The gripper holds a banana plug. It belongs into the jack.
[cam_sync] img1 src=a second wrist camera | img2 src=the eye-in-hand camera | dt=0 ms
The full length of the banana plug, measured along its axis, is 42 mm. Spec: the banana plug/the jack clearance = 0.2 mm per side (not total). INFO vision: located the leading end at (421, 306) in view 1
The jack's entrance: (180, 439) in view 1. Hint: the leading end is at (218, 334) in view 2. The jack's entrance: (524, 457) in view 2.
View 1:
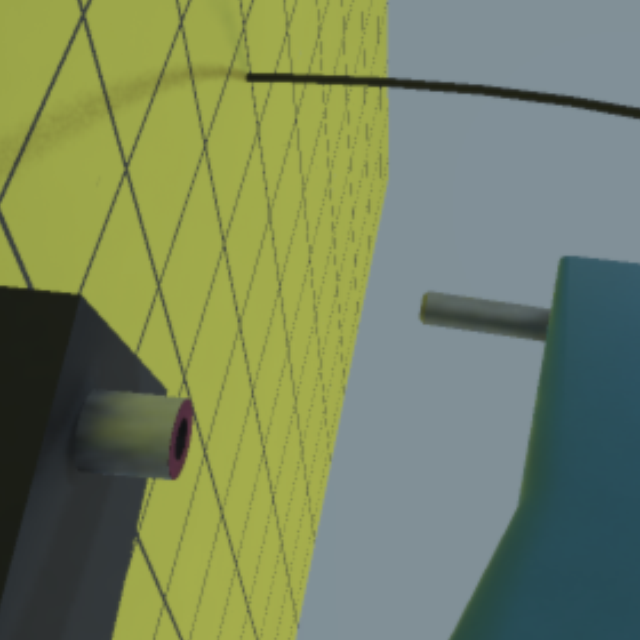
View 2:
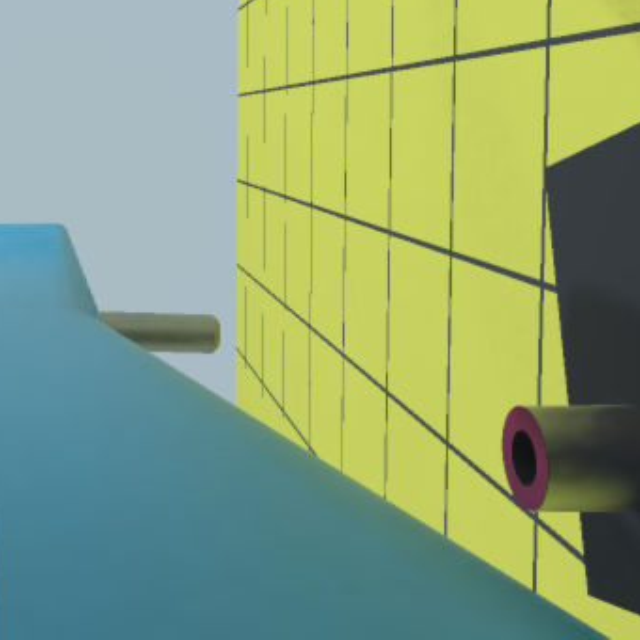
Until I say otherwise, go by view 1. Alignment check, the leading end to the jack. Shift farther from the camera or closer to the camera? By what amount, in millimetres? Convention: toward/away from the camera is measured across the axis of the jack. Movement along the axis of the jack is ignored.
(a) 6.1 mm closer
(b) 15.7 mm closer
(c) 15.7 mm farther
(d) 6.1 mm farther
b
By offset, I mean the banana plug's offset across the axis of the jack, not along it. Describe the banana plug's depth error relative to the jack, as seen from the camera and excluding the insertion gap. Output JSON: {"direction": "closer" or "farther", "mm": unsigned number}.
{"direction": "farther", "mm": 15.7}
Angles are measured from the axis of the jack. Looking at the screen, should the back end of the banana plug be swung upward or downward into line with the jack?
upward
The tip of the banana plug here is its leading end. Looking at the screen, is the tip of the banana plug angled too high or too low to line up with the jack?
Too high
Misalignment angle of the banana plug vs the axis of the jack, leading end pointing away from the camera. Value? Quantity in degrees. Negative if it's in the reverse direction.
-1
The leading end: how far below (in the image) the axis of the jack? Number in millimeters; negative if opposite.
-17.0
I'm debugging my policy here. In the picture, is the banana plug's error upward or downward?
Upward
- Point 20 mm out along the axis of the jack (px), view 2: (277, 458)
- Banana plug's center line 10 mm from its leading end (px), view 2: (121, 331)
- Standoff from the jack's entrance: 21.5 mm
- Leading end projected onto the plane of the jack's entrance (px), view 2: (426, 333)
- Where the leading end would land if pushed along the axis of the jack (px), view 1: (237, 286)
